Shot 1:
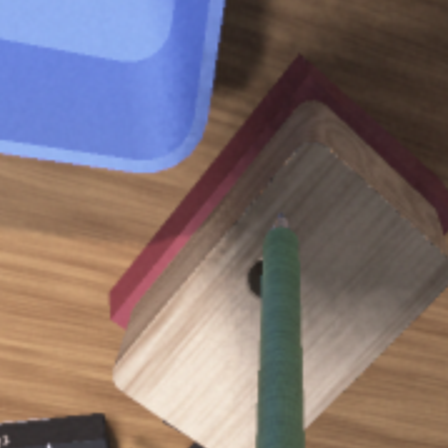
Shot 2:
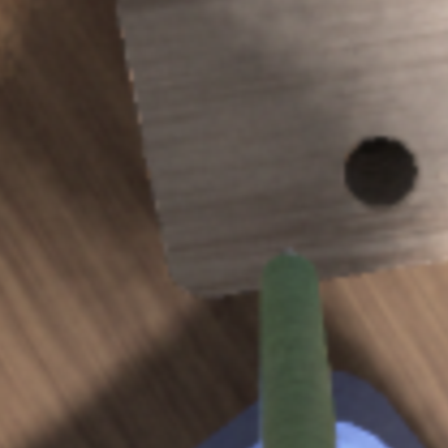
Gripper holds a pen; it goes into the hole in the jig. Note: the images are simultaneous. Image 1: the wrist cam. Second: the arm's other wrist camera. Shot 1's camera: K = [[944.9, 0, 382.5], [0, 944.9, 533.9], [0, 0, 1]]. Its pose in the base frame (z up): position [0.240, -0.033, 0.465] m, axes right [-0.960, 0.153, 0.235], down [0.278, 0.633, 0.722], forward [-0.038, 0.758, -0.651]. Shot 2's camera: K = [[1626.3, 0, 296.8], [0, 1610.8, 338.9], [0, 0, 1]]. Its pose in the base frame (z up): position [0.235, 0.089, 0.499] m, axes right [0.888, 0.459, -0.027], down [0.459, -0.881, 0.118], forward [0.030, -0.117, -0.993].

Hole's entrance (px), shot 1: (269, 280)
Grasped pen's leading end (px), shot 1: (281, 213)
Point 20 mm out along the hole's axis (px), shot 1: (266, 320)
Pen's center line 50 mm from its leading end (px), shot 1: (280, 325)
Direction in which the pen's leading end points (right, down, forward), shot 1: [-0.08, -0.65, 0.76]
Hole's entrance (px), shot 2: (380, 173)
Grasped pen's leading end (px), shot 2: (287, 248)
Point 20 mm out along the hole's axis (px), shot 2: (390, 213)
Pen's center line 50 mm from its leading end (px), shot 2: (294, 367)
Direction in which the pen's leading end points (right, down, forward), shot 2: [-0.02, -0.31, 0.95]
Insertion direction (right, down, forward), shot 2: [-0.01, -0.34, 0.94]
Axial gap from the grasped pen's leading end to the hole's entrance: 1.6 mm
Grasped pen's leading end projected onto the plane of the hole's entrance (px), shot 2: (287, 245)
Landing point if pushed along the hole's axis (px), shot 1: (281, 211)
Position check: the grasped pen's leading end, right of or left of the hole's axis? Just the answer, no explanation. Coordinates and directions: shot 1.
Right
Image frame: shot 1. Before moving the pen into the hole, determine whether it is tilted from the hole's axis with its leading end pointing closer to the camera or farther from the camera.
Closer
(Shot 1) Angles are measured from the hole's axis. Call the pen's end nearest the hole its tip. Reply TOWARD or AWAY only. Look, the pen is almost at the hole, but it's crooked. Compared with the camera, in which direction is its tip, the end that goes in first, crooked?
TOWARD
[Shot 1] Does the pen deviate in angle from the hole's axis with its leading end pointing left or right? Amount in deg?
Left, 1°
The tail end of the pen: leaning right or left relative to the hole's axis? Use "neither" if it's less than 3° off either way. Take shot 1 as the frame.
neither
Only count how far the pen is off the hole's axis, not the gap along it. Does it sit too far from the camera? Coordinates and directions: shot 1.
No.
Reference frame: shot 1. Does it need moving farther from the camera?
Yes.
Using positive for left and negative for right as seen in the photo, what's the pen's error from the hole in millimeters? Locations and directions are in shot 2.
+13.8 mm
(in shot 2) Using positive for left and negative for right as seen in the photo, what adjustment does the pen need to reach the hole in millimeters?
-13.8 mm
